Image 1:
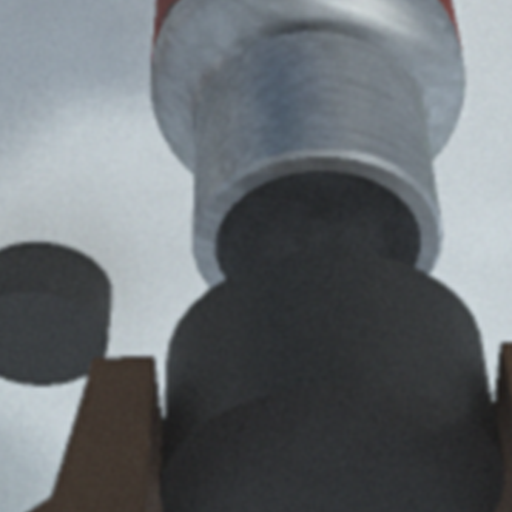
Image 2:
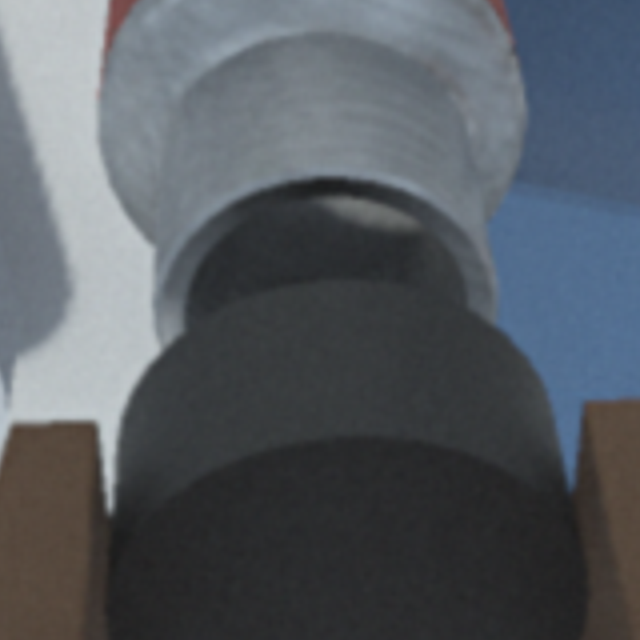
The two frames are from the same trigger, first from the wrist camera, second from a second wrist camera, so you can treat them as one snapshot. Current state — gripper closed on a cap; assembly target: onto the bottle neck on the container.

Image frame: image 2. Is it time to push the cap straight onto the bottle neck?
Yes. It's lined up and straight, so guide it straight on.
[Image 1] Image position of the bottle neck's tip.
(318, 248)
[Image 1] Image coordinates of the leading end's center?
(325, 361)
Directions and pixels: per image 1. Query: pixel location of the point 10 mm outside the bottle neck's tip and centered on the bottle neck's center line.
(323, 320)
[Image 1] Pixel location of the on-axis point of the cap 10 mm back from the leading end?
(330, 447)
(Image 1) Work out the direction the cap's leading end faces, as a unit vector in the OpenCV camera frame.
[-0.07, -0.71, 0.71]
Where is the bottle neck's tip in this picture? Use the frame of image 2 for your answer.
(327, 315)
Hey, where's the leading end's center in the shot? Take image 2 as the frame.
(337, 452)
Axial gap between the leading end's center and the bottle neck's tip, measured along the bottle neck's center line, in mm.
15 mm
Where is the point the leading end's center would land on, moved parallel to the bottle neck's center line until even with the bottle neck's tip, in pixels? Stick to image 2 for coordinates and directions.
(327, 314)
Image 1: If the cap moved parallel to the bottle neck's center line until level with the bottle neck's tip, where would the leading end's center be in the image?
(318, 248)
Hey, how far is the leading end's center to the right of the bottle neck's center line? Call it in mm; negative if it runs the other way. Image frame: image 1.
0
